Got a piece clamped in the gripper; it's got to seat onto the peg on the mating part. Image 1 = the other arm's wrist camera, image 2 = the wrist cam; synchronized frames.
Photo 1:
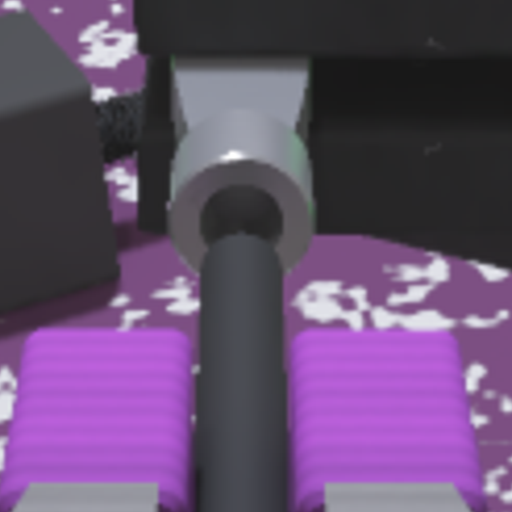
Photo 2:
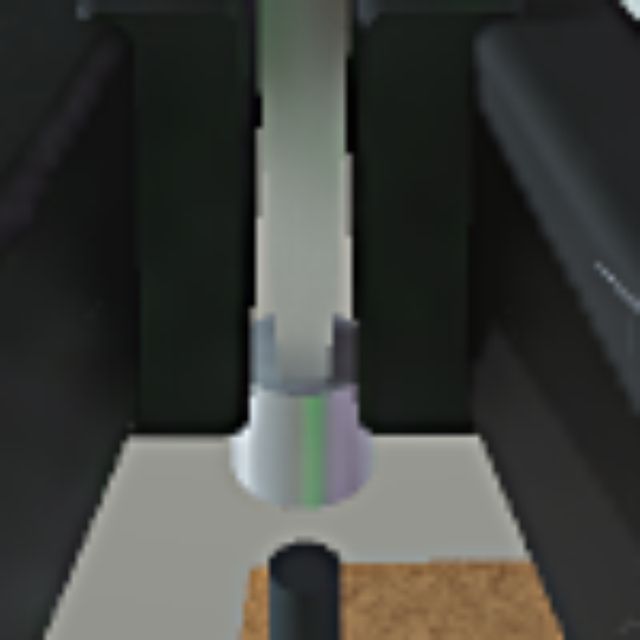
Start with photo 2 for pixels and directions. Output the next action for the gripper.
It's lined up and straight, so guide it straight on.
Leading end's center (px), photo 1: [241, 223]
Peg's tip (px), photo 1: [241, 272]
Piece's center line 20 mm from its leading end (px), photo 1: [241, 124]
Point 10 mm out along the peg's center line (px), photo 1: [241, 215]
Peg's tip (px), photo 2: [304, 566]
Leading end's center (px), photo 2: [304, 465]
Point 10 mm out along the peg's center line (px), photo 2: [304, 445]
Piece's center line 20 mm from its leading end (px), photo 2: [303, 213]
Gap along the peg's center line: 8.4 mm
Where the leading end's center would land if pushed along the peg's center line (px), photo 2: [304, 566]
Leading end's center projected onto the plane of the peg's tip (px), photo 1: [241, 271]
